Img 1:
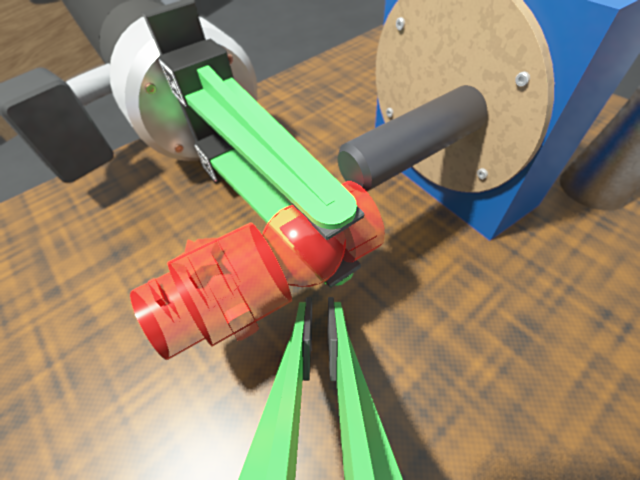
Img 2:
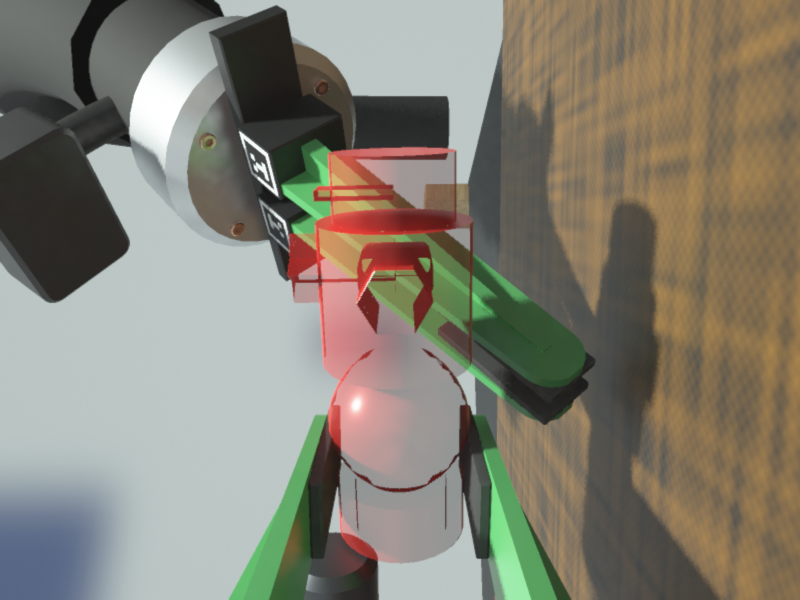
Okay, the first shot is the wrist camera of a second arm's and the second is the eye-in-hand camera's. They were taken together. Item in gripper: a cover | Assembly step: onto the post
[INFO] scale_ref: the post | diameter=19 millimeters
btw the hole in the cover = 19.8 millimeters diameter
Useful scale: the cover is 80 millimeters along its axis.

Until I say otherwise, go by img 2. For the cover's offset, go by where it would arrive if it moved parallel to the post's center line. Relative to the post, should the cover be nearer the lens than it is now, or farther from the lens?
Nearer
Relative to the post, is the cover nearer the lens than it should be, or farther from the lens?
Farther
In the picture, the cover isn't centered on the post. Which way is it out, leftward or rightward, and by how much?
Rightward, 15.0 mm
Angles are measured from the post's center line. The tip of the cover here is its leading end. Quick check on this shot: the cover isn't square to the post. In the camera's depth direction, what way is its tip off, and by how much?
Away from the camera, 2°
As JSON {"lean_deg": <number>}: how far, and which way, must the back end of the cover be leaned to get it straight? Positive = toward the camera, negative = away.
{"lean_deg": -2}
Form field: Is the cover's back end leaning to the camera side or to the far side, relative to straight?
The back end leans 2° to the camera side.
